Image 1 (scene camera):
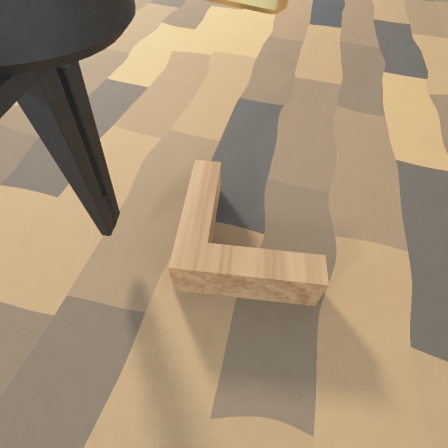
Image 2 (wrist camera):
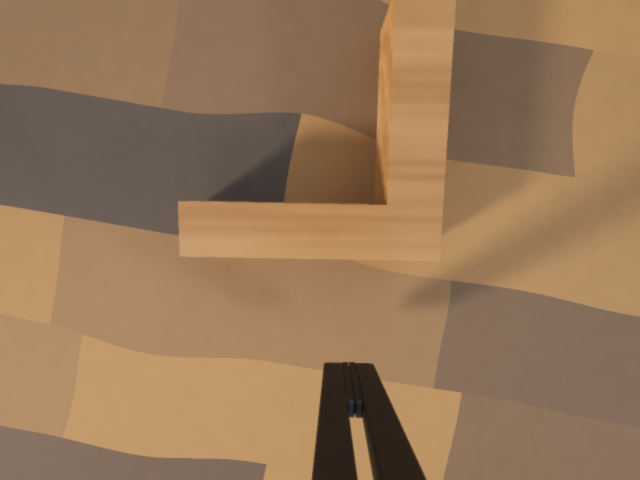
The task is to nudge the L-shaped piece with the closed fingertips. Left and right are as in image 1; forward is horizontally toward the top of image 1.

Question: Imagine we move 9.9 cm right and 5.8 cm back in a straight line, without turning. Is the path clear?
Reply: No.
